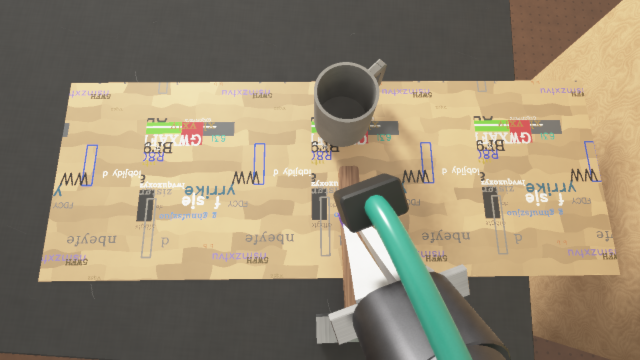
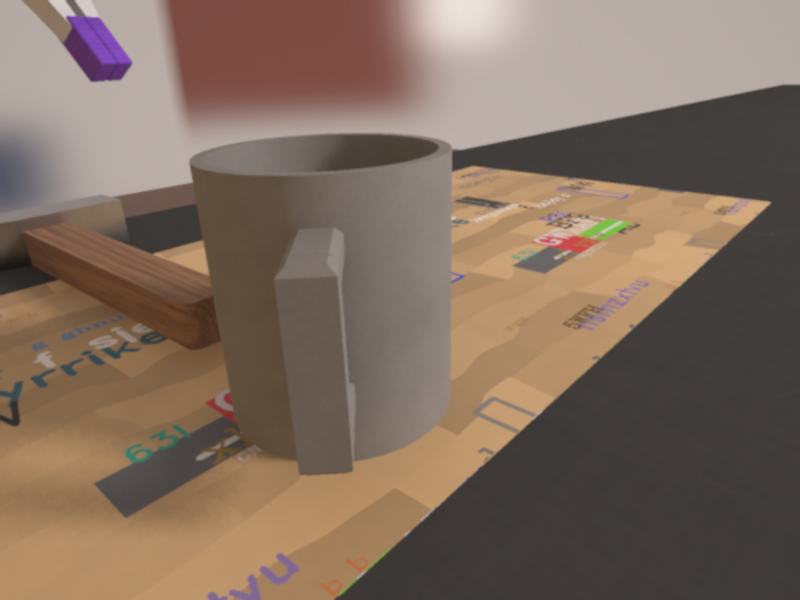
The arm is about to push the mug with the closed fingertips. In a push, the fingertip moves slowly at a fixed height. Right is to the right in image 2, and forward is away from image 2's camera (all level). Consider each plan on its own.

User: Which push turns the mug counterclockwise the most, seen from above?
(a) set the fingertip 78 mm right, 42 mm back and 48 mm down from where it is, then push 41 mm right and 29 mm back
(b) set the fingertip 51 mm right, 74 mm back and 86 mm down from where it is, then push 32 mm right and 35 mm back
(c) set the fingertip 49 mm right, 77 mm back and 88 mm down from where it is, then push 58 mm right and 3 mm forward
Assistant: (b)

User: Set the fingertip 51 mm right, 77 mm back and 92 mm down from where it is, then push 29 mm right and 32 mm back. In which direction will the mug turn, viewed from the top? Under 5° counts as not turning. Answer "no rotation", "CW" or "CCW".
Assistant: CCW

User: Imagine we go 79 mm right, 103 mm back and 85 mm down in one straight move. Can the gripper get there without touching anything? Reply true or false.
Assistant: false

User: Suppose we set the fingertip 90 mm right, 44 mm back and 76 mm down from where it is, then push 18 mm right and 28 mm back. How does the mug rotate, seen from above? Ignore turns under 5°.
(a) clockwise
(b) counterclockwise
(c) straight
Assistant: a

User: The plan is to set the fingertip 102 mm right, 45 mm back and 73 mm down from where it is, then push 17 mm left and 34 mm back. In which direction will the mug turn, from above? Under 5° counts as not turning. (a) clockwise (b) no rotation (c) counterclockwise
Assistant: c

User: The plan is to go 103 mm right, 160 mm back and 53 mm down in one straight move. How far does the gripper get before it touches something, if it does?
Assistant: About 114 mm

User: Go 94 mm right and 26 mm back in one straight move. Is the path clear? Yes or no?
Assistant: Yes
